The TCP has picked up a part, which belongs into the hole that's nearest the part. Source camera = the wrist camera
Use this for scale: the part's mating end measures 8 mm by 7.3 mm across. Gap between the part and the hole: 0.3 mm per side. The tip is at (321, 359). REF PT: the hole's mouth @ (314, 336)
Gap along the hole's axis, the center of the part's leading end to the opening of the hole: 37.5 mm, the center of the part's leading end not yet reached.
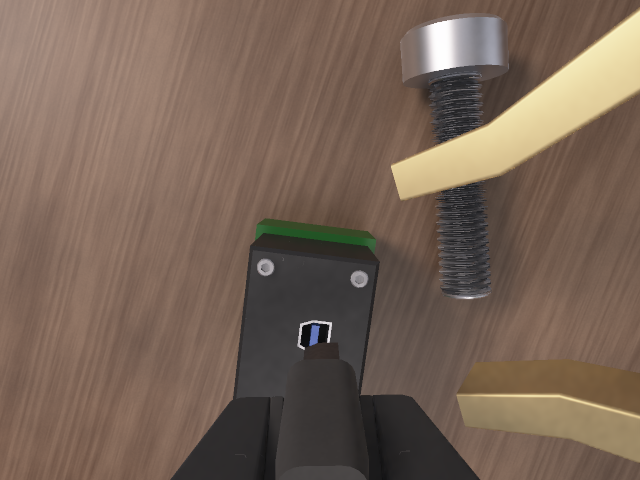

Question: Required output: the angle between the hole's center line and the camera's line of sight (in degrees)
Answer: 18
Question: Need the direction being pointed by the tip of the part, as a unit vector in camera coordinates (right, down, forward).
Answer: [0.00, -0.19, 0.98]
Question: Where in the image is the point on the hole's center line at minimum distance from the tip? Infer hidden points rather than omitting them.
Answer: (313, 391)
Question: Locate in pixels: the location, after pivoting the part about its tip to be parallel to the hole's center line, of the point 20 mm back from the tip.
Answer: (322, 400)
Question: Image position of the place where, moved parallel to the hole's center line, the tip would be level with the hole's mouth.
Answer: (320, 313)
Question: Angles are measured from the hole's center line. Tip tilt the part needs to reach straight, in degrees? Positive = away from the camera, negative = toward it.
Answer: +4°
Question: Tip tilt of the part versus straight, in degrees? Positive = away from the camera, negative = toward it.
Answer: -4°
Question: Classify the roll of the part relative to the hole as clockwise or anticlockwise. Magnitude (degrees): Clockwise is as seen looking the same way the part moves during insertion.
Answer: 8° anticlockwise
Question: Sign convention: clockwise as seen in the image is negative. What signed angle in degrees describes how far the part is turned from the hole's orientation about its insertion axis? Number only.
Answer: 8
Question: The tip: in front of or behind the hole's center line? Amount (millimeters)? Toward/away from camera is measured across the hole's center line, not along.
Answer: 7 mm in front
